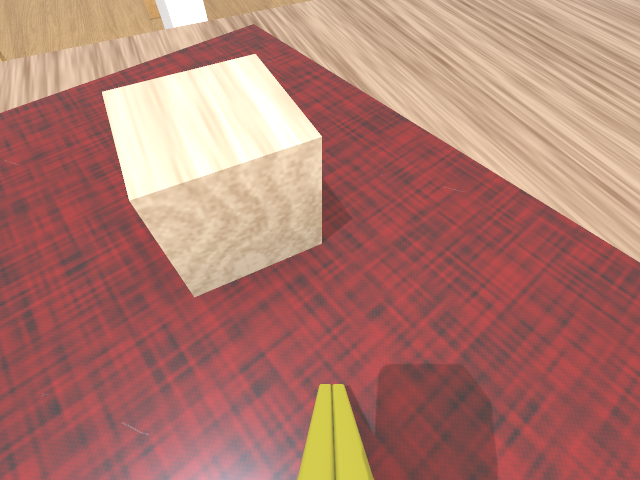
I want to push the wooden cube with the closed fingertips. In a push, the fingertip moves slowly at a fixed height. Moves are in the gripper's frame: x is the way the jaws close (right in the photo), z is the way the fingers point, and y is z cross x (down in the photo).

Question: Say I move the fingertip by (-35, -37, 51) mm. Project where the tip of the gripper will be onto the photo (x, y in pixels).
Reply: (248, 235)

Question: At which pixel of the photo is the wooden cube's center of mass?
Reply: (224, 176)

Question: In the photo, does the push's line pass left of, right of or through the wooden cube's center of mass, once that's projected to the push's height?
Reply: Through it

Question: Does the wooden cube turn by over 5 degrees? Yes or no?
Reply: No
